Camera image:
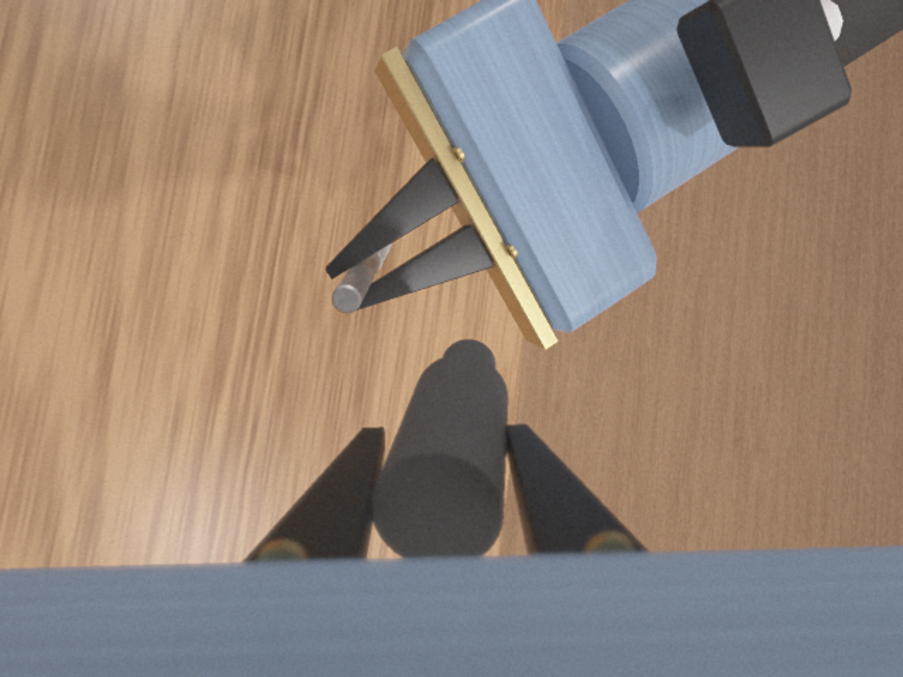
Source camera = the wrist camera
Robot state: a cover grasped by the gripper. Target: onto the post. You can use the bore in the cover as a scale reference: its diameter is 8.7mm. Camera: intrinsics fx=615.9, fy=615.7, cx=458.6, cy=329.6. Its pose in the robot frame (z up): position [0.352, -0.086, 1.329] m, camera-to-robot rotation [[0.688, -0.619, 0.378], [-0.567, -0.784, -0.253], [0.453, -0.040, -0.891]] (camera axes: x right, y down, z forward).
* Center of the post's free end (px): (345, 299)
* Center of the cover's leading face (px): (468, 364)
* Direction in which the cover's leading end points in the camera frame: [0.09, -0.30, 0.95]
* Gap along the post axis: 0.0156 m
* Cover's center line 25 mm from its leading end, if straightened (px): (474, 404)
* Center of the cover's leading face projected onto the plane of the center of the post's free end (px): (466, 345)

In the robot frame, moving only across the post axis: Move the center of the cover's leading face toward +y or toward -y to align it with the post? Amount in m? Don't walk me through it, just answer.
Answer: 0.0294 m +y

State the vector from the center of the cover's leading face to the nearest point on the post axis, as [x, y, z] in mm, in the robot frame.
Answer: [-16.6, 29.4, -10.1]

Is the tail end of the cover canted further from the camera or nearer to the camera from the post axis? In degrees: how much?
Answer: 2° further

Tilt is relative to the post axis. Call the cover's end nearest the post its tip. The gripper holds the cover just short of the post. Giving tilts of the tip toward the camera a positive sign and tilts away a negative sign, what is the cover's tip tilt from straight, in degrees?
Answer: +2°

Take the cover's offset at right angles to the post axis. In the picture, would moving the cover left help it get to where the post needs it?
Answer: Yes

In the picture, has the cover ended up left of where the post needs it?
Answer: No

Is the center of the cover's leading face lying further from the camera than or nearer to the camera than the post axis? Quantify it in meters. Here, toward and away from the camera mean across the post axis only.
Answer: 0.0064 m further

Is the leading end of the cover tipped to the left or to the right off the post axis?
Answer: Right

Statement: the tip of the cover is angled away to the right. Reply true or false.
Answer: true
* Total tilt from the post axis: 7°
